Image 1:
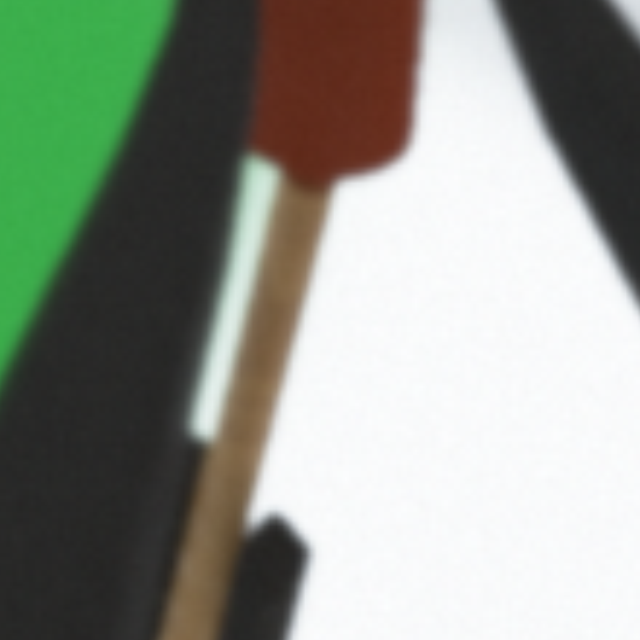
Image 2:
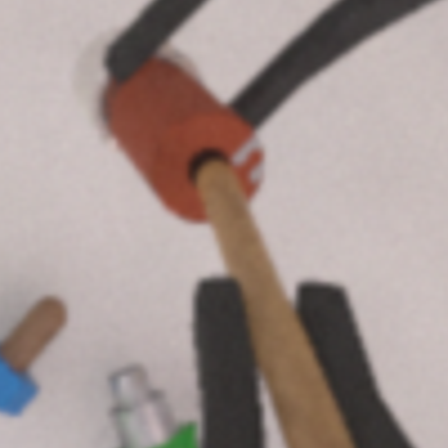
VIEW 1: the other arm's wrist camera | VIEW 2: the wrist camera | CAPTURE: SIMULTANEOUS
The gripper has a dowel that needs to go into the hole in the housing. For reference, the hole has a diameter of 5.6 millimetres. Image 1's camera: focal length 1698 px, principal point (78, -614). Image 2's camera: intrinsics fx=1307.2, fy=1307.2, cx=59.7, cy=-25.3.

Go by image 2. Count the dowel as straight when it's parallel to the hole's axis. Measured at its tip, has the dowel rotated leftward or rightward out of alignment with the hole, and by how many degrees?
Rightward, 10°

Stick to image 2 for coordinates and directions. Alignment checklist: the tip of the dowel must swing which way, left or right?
left
